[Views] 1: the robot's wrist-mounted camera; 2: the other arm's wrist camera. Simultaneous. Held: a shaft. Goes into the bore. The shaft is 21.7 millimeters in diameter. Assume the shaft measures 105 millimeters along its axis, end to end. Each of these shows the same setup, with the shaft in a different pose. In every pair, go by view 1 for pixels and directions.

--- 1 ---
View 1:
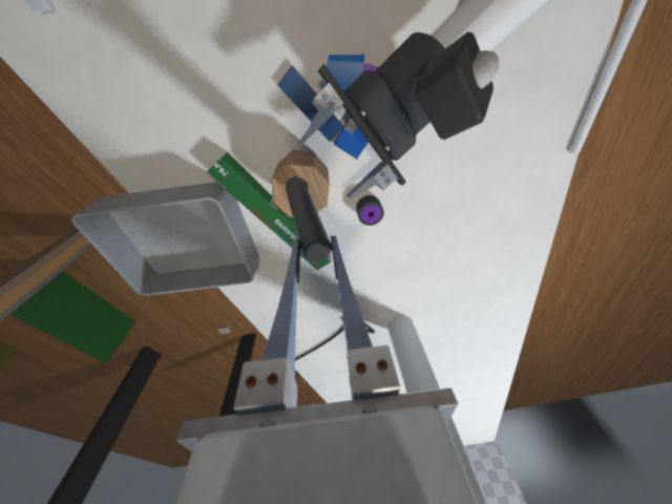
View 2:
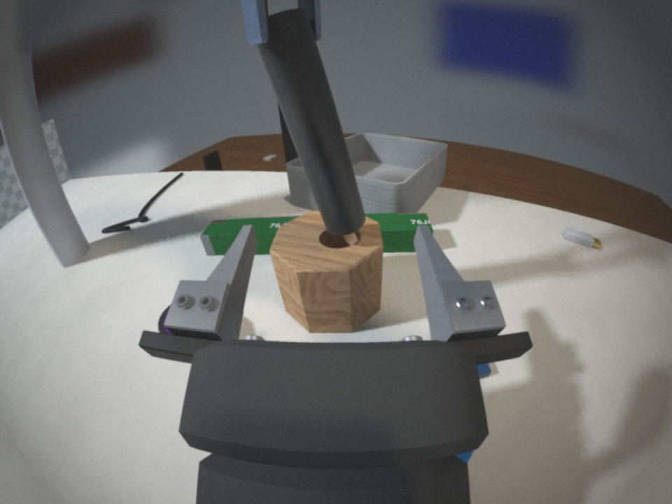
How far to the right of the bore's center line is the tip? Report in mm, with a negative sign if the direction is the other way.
-3.0
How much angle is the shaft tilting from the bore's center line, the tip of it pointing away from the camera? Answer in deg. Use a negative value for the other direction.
0
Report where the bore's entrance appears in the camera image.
[298, 187]
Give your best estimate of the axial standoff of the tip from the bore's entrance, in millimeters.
8.6 mm

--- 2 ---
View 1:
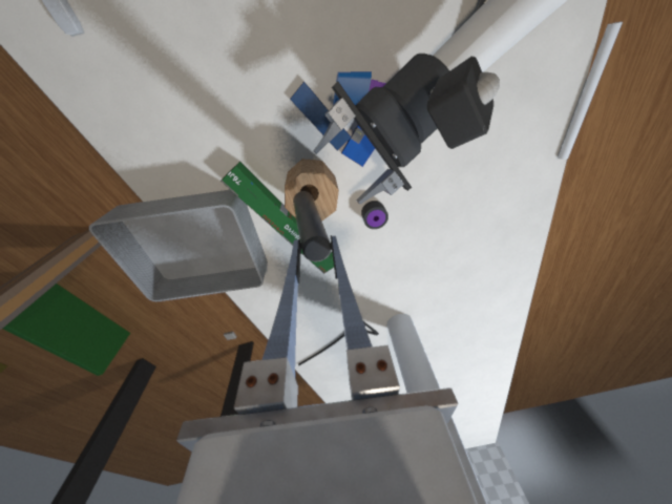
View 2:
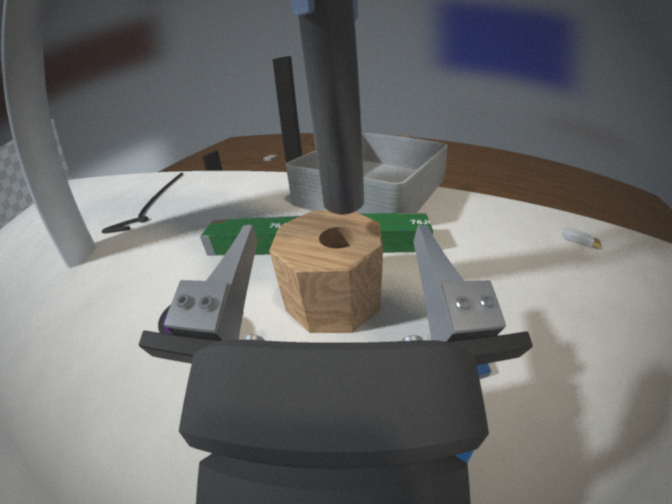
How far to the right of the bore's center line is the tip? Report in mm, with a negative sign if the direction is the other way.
-6.6
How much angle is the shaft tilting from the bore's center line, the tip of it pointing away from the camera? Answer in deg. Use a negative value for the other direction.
+5
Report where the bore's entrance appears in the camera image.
[309, 193]
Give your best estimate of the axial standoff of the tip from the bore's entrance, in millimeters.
16.8 mm

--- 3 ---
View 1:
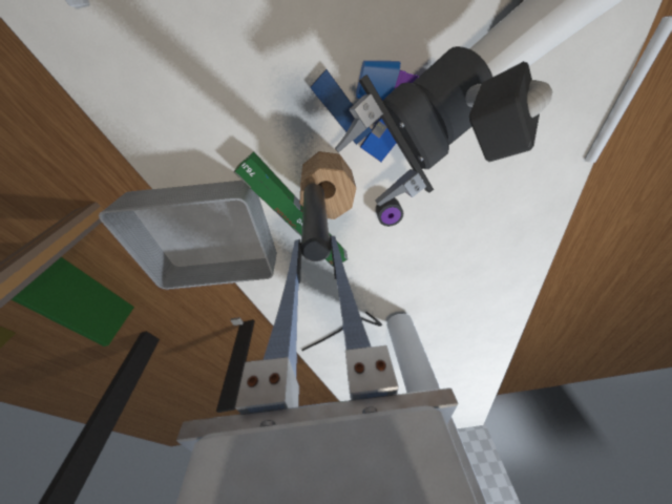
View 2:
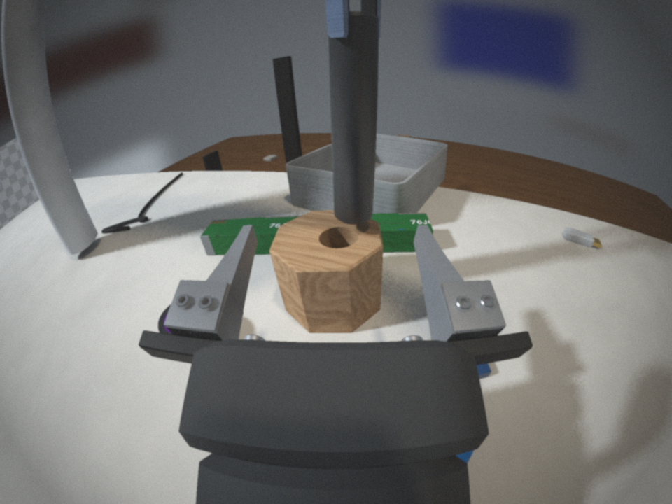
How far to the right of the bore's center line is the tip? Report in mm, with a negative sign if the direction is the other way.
-12.9
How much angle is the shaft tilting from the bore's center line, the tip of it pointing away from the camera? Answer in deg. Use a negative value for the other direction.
+5
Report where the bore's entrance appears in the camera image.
[325, 190]
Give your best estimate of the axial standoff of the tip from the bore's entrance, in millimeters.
7.6 mm

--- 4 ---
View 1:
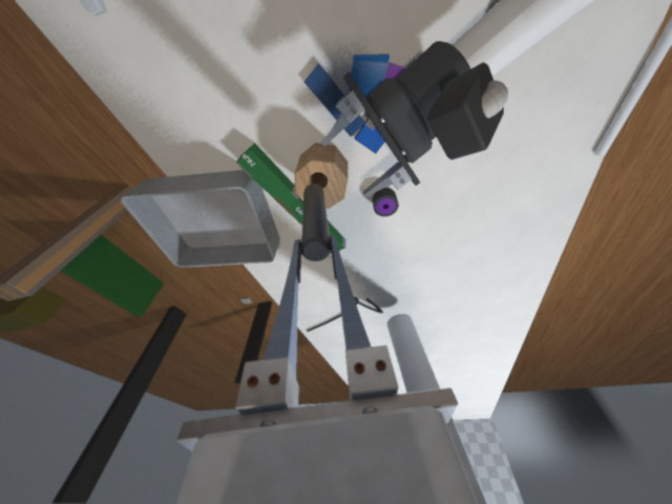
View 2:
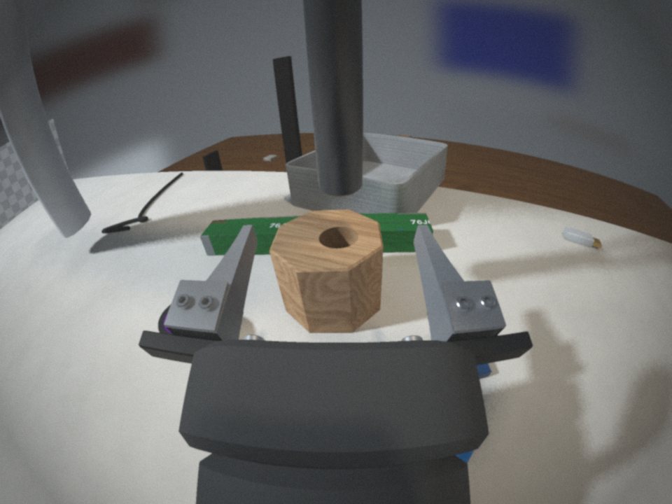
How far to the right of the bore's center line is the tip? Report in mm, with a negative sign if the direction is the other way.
-2.9
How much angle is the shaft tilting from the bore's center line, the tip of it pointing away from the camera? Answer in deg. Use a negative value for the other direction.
+9
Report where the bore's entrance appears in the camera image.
[318, 180]
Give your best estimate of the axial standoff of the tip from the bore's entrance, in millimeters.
29.3 mm

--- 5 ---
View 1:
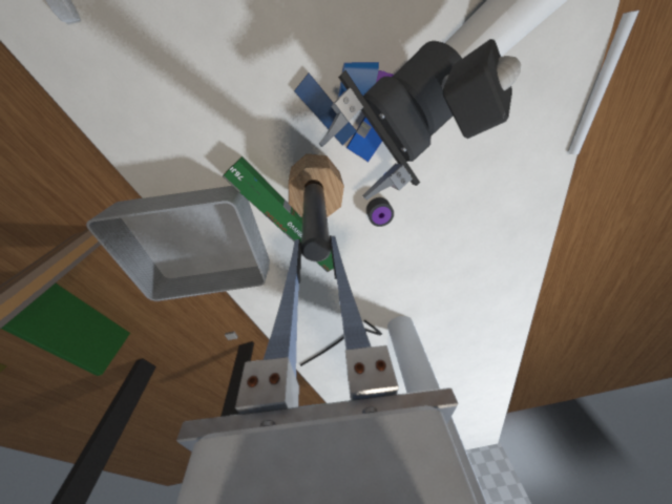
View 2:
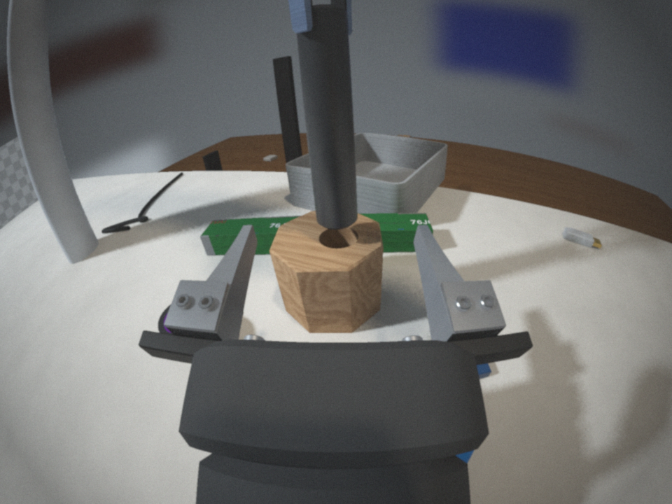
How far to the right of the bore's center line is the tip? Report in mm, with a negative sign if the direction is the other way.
0.0
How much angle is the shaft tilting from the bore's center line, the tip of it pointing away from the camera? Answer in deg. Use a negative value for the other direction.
0
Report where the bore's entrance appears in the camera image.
[313, 189]
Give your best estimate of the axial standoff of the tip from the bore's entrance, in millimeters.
10.2 mm
